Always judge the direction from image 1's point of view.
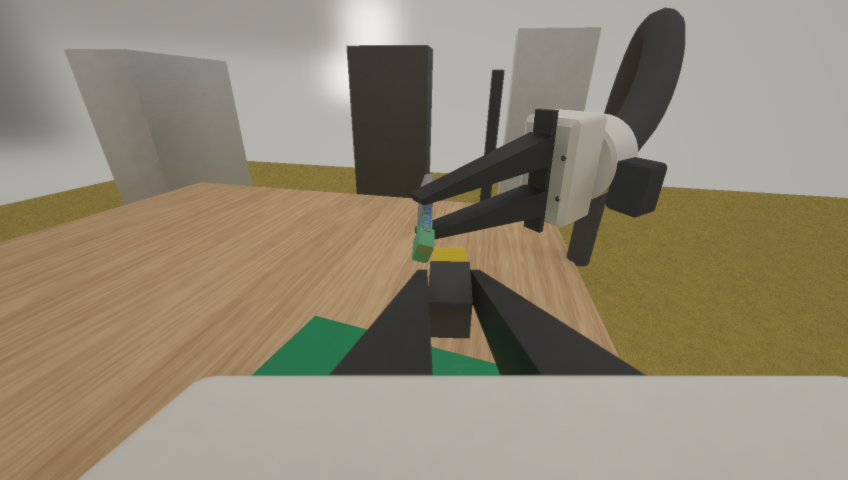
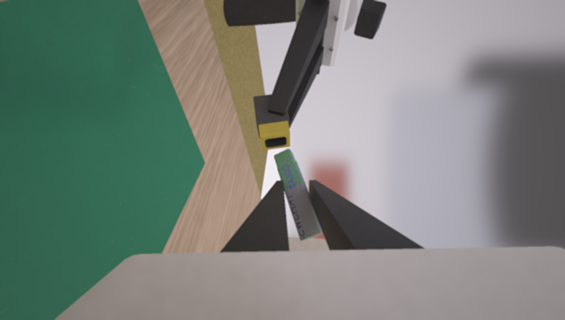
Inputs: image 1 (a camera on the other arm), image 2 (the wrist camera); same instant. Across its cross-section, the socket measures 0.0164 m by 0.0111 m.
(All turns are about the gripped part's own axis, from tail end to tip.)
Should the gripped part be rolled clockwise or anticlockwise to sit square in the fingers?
Anticlockwise

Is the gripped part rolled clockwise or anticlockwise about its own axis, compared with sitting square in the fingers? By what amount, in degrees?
21 deg clockwise

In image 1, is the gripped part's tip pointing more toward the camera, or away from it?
Toward
